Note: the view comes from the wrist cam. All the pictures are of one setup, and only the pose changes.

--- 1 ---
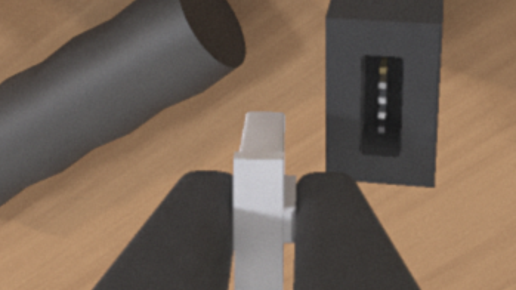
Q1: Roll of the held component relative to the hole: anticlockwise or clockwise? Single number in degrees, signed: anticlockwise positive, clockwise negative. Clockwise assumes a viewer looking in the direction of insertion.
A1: 0

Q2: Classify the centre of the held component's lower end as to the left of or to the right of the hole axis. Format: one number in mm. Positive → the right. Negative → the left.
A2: -12

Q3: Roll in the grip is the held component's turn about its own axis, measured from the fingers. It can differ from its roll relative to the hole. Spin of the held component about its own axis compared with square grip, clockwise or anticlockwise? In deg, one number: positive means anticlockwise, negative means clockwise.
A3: 0

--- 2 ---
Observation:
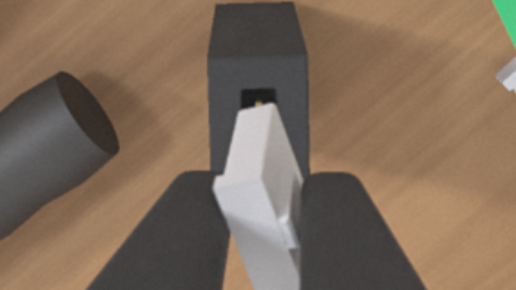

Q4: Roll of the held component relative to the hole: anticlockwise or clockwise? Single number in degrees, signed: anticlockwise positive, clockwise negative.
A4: +16

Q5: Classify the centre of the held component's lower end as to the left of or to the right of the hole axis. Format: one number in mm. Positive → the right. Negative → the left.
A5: +2

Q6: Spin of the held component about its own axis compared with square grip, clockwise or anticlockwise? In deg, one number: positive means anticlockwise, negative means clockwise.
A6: +18

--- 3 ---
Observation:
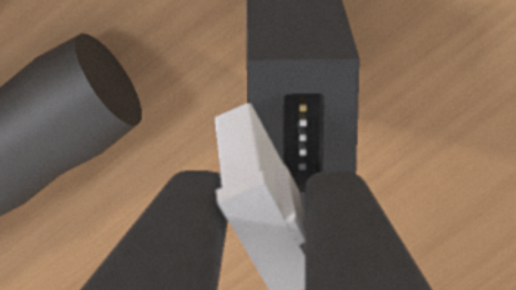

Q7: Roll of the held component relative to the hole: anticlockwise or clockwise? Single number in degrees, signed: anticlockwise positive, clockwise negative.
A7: +24

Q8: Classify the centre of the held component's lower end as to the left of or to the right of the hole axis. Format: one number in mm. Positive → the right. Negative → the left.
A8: -6

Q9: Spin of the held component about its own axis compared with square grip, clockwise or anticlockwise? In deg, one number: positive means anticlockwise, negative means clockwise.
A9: +23

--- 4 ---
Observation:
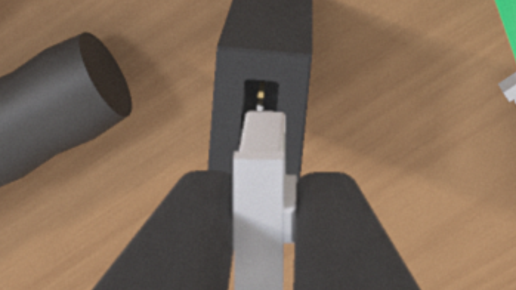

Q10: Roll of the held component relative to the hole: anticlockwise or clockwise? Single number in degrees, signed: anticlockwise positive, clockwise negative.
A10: +5

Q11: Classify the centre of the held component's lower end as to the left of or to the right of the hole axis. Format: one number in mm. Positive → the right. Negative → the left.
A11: +2

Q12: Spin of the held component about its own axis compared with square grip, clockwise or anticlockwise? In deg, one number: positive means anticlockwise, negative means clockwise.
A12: 0

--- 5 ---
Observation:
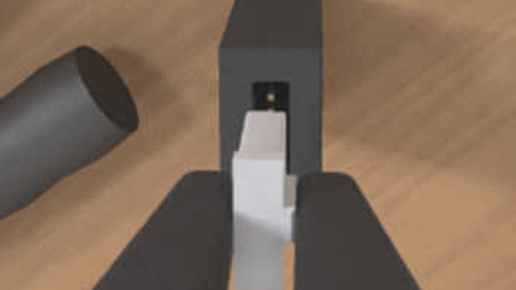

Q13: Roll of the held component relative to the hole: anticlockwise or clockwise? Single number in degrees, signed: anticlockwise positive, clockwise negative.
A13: 0

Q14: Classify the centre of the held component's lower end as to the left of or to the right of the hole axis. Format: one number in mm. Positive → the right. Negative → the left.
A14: 0

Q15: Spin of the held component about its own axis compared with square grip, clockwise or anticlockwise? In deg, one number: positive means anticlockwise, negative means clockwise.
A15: 0

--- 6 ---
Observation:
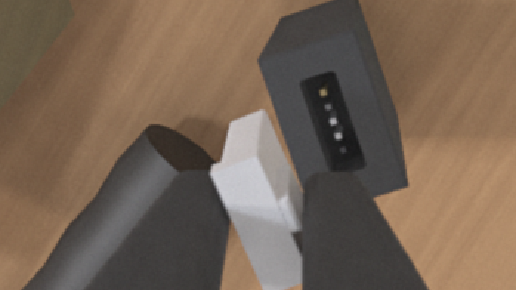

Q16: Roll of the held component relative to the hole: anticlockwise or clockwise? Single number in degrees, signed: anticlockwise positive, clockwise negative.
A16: +3

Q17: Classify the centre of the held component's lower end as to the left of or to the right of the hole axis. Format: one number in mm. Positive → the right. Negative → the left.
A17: -7

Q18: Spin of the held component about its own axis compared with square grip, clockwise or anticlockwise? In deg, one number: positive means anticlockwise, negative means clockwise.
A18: +22

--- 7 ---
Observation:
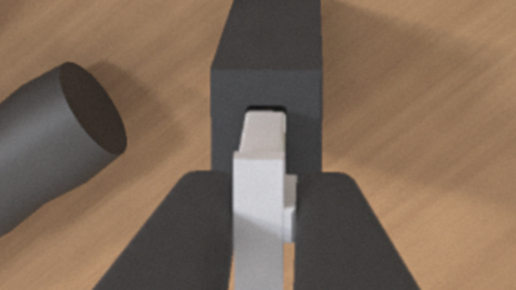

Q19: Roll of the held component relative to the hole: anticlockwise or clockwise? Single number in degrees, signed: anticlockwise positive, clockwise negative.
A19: 0

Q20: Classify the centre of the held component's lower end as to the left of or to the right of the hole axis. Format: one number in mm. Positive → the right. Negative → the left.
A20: 0

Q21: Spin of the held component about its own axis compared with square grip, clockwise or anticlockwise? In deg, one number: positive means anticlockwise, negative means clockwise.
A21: 0

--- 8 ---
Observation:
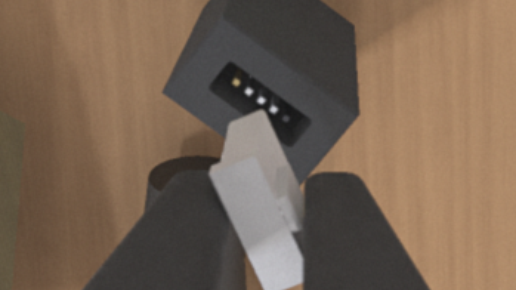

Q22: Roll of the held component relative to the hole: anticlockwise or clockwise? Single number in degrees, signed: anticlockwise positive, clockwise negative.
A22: -29

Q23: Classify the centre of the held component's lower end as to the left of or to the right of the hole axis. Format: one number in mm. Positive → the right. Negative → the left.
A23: +2

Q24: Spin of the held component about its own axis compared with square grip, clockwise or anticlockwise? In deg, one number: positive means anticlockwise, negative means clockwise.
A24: +24
